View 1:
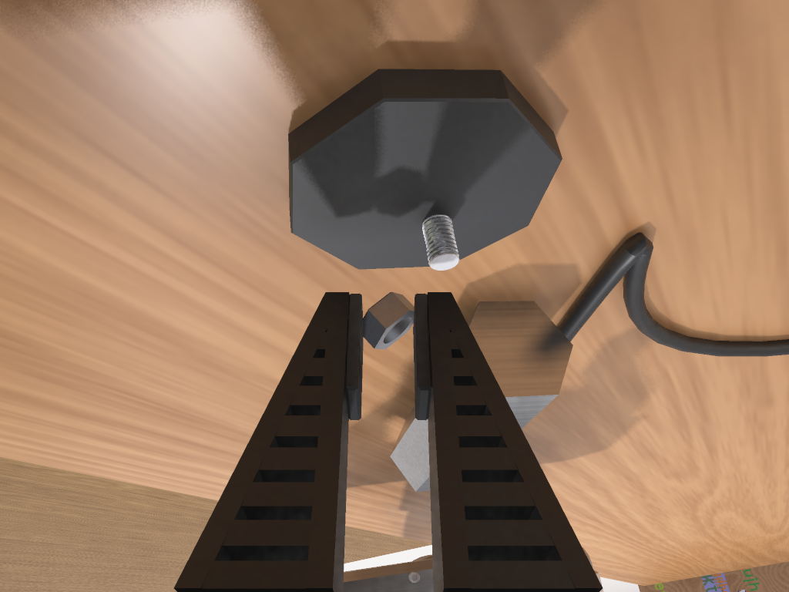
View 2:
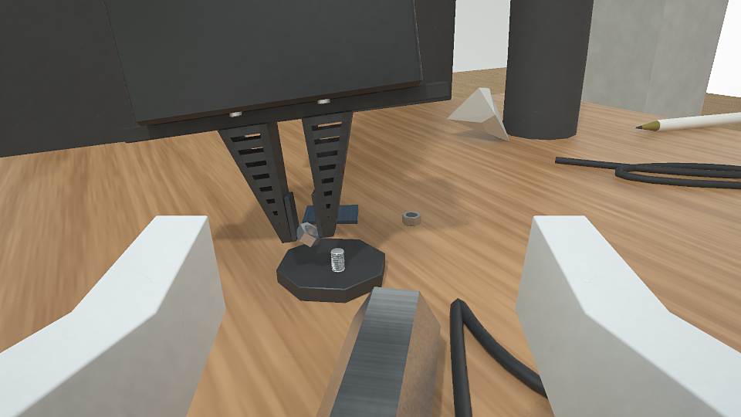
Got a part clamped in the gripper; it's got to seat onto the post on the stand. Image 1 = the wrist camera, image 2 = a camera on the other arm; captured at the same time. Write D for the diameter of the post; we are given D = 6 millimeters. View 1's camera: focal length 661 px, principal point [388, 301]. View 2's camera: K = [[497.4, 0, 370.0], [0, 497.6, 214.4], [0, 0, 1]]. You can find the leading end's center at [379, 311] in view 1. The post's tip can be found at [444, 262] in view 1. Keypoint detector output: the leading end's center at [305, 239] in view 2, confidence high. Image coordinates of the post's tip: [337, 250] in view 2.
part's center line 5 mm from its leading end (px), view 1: [397, 330]
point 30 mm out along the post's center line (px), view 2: [334, 187]
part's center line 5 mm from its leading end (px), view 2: [311, 230]
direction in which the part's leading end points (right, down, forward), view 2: [-0.54, 0.75, 0.37]
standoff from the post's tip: 7.4 mm
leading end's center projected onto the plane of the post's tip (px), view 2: [306, 254]
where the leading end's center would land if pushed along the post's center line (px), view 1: [374, 277]
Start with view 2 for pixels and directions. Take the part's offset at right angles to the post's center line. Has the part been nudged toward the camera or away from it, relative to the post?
Toward it
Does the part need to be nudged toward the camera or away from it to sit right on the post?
Away from it
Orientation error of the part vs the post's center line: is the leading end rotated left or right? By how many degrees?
33° left
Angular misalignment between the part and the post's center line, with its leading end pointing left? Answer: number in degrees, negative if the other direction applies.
33
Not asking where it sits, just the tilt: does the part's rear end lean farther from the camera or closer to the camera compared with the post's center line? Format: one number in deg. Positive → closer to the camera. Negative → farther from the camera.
8
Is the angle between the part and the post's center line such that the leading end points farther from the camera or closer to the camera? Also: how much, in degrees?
8° farther
